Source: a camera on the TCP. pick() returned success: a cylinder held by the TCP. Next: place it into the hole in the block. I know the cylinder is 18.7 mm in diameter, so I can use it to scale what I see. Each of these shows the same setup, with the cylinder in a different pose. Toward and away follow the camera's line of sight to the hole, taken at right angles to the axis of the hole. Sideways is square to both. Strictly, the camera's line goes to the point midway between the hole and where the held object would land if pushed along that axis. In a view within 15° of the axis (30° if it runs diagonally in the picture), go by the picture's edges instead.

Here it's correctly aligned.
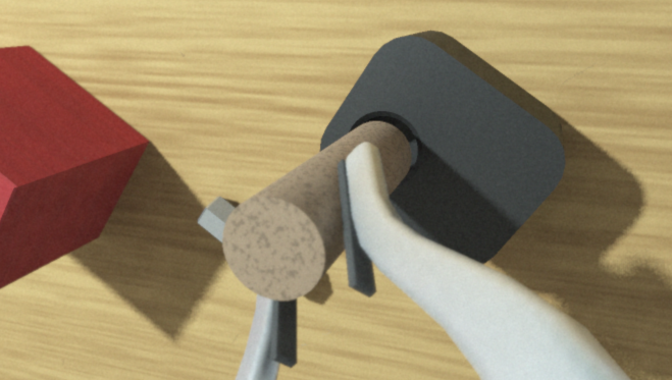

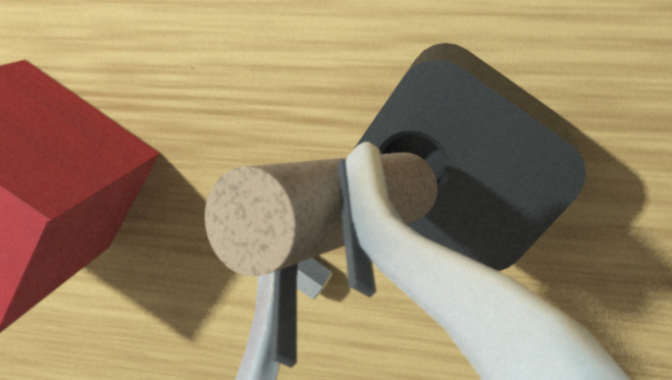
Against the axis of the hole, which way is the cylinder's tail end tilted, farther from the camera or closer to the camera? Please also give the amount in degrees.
closer, 10°
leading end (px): (404, 187)
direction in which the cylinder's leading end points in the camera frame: [0.46, -0.08, 0.89]

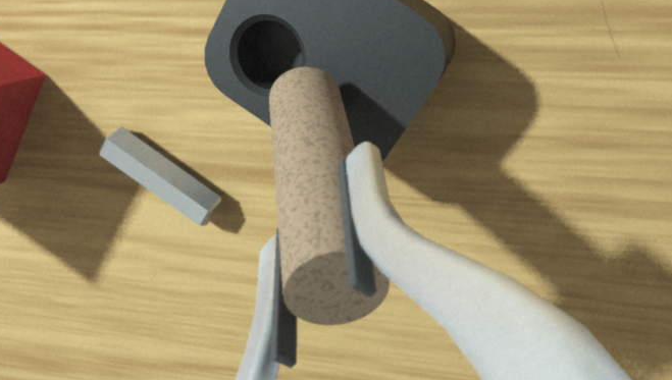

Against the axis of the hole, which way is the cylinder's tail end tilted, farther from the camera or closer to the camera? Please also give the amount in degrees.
closer, 13°
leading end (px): (305, 99)
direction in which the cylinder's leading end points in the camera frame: [-0.15, -0.61, 0.78]

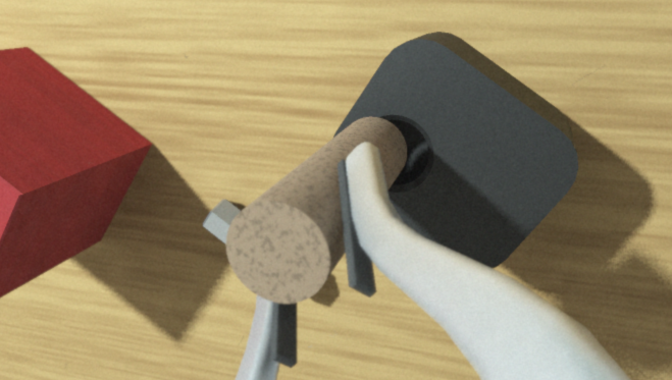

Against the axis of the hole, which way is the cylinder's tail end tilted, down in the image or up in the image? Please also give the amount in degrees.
down, 1°
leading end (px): (373, 150)
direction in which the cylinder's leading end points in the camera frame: [0.26, -0.31, 0.91]

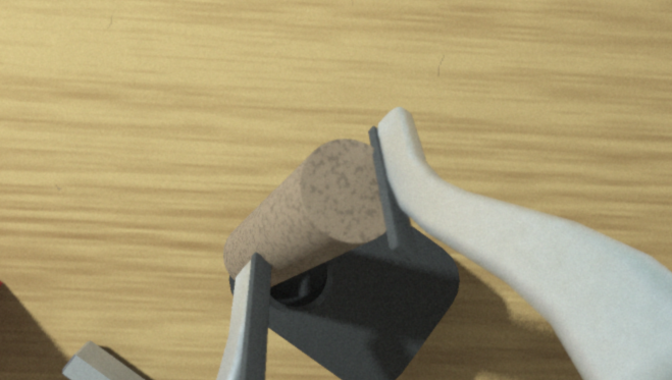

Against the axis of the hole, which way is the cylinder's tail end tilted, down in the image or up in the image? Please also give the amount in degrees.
up, 17°
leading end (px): (257, 254)
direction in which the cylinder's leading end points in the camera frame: [-0.39, 0.27, 0.88]

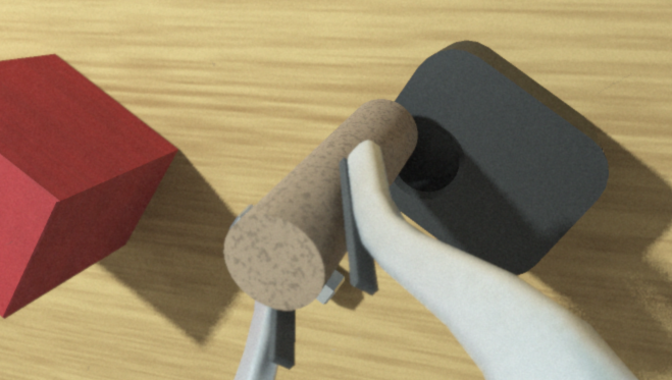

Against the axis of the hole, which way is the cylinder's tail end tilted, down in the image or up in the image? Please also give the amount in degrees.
down, 7°
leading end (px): (383, 132)
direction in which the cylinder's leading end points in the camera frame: [0.31, -0.40, 0.86]

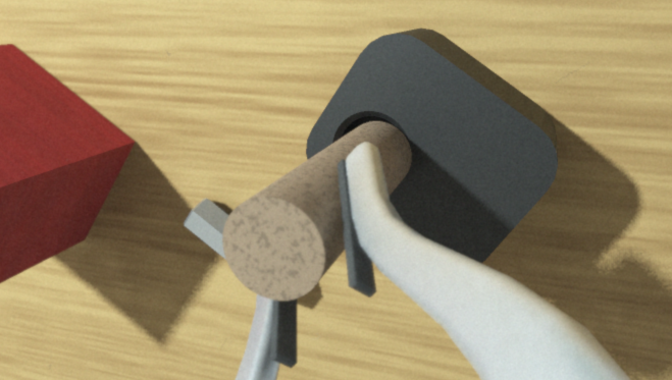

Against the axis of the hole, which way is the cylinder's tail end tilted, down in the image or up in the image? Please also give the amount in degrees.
0°
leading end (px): (377, 155)
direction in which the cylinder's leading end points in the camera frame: [0.29, -0.28, 0.91]
